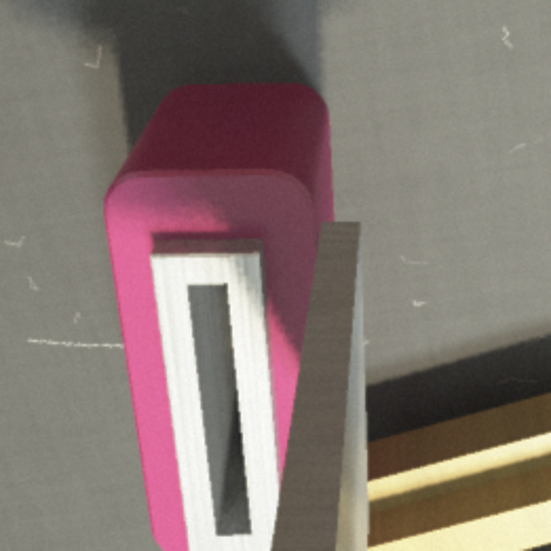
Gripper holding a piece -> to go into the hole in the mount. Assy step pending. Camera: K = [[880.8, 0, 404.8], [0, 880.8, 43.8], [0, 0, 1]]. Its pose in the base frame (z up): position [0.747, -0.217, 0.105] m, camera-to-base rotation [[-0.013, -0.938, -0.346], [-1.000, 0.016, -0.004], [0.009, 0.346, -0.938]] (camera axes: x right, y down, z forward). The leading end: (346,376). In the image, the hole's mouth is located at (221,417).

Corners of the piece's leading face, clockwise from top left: (321,221), (360,220), (368,512), (334,513)
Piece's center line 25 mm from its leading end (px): (335,525)
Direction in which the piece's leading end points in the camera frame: [-0.01, -0.32, 0.95]
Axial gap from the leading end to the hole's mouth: 11.3 mm
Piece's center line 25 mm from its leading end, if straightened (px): (335,529)
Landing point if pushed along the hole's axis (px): (350,324)
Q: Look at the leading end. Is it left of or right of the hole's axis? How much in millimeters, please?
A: Right, 17.4 mm
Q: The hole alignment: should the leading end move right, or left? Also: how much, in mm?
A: Left, 17.4 mm
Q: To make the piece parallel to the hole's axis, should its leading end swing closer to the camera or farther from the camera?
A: Closer
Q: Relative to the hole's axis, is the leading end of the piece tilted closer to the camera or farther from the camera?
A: Farther
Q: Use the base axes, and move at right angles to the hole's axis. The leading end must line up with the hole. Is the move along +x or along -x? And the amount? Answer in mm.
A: -x, 17.4 mm
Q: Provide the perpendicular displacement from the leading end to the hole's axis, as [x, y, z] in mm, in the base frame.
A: [-17.4, 21.2, 0.0]
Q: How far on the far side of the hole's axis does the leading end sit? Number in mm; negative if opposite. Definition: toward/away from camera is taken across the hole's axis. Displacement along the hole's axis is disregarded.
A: -21.3
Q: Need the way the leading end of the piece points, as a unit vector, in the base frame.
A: [-0.03, 0.00, -1.00]
